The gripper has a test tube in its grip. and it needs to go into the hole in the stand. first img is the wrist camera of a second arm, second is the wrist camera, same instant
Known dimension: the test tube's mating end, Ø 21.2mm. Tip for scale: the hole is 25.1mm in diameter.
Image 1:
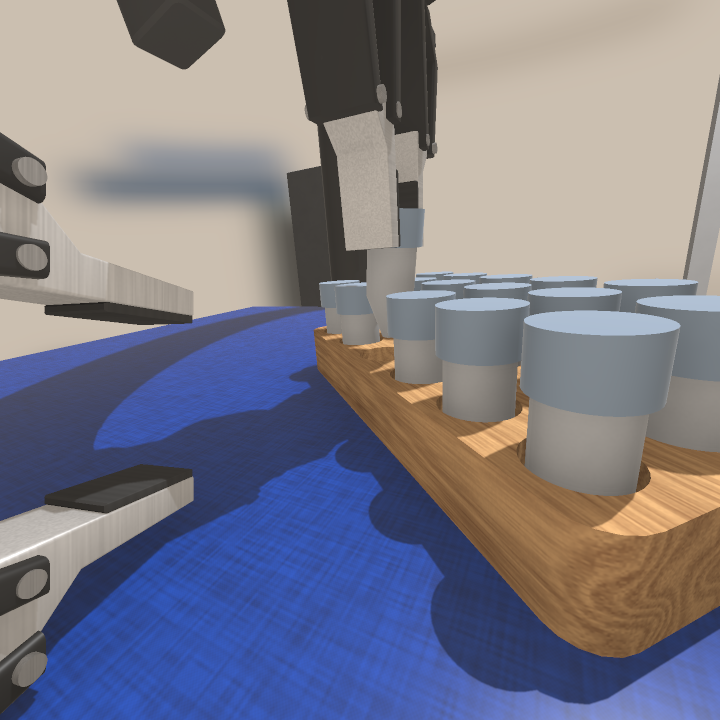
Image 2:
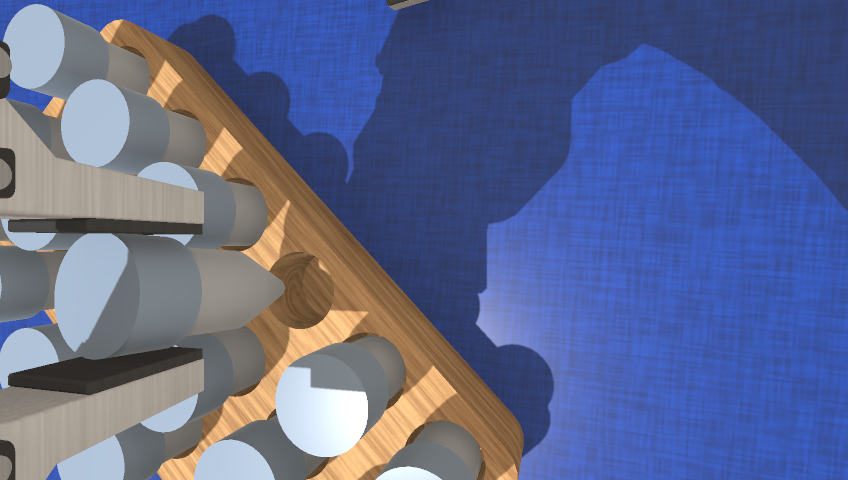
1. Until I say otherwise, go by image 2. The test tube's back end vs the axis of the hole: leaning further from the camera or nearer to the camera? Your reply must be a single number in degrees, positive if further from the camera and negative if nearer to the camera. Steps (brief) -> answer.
Tip at (277, 288)
50 mm back along its center line: (119, 293)
If it were straight, that would be at (139, 310)
The difference has a component of 19.4 px further from the camera
At about 3.85 px/mm, that's 19.4 / 3.85 = 5.0 mm
Its back end leans asin(5.0 / 50) = 6° that way, so its tip points nearer to the camera
Answer: 6
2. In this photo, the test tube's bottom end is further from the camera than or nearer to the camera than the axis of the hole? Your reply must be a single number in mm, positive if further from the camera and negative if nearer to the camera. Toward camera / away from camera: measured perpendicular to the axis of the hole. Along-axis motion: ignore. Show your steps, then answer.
Image 2: tip at (277, 288), hole at (298, 290)
Image 1: tip at (388, 336), hole at (386, 353)
Let g be the gap along the axis, d the offset away from image 2's camera, and s the offset downward in image 2
s ≈ -1.8 mm
In image 2 it looks 6.0 mm out along the axis: 0.51 g + 0.86 d + 0.01 s = 6.0
In image 1 it looks 8.1 mm out along the axis: 0.96 g - 0.05 d + 0.26 s = 8.1
Solving: g = 9.0 mm, d = 1.7 mm
Answer: 1.7
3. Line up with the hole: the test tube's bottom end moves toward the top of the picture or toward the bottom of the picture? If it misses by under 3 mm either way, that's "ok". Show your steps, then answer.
Tip at (277, 288), hole at (298, 290)
Gap along the axis ≈ 9.0 mm
Pushed straight in, it lands at (293, 285)
Its miss has a component of 5.7 px toward the top of the picture
Scale that way ≈ 3.09 px/mm
Offset = 5.7 / 3.09 = 1.8 mm
Answer: ok
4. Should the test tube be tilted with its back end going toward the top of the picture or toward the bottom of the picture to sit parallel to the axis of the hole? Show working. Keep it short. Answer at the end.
Tip at (277, 288)
50 mm back along its center line: (119, 293)
If it were straight, that would be at (139, 310)
The difference has a component of 19.6 px toward the top of the picture
At about 4.84 px/mm, that's 19.6 / 4.84 = 4.0 mm
Its back end leans asin(4.0 / 50) = 5° that way, so its tip points toward the bottom of the picture
Answer: down
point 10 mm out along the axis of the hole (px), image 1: (385, 333)
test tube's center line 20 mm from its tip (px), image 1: (389, 293)
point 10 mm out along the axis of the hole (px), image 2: (281, 293)
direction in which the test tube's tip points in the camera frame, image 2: [0.38, 0.06, 0.92]
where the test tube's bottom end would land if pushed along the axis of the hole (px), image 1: (388, 354)
